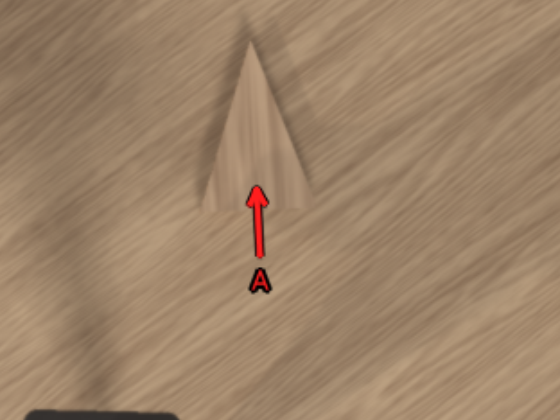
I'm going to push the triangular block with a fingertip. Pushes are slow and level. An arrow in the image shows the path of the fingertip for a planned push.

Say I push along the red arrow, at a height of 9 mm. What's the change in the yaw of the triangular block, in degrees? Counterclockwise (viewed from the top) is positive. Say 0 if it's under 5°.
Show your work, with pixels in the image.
The push goes from [259, 255] to [256, 189].
In the image, it goes mostly up.
The center of mass is at [255, 153].
The push's line passes through the center of mass.
Pushing up, through the center of mass, slides it with almost no turn.
Answer: 0
